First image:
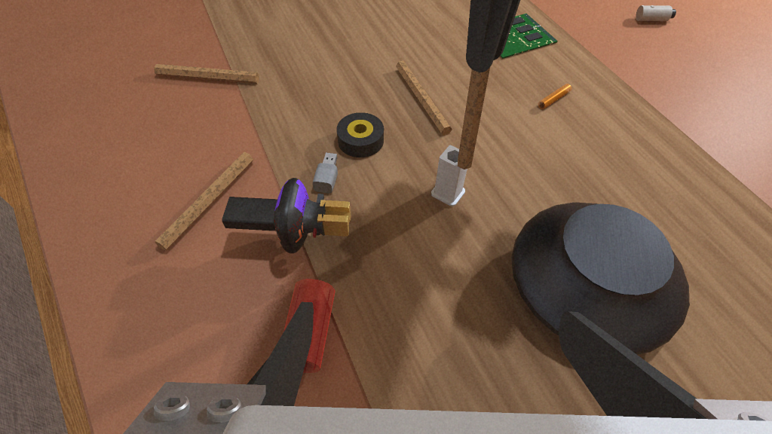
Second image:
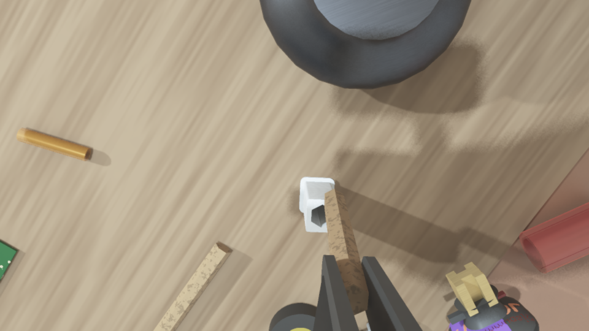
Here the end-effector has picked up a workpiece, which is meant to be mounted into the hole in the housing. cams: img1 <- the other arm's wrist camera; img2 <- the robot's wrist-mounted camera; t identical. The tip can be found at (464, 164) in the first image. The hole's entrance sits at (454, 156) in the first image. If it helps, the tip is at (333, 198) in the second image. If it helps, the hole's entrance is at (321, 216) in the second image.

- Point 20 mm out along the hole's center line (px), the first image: (459, 133)
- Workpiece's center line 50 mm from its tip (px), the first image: (475, 97)
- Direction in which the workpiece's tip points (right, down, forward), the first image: [0.01, 0.63, 0.78]
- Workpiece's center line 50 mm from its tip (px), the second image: (341, 244)
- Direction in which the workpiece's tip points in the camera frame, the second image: [0.03, -0.24, 0.97]
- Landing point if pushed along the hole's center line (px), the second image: (333, 197)
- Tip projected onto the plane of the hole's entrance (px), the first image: (463, 166)
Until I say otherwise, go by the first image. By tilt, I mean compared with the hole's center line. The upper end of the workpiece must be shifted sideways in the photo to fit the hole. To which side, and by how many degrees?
Right, 2°
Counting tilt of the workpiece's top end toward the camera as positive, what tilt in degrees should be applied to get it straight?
3°
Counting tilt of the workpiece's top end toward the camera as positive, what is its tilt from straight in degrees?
-3°
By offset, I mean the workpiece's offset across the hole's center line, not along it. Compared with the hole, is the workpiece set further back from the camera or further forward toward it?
Further forward
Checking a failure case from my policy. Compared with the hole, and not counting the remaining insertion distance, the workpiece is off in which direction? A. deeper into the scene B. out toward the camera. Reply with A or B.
B
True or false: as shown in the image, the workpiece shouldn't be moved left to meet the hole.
False
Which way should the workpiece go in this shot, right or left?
It should go left.
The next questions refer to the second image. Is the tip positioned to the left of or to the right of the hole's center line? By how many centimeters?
Right, 0.74 cm
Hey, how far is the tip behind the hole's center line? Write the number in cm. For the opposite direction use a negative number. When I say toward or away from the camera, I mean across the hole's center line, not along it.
-0.69
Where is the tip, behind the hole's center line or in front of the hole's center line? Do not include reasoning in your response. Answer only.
In front
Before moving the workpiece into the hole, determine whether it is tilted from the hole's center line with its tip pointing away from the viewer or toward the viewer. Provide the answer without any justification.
Toward
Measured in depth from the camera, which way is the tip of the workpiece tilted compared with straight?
Toward the camera
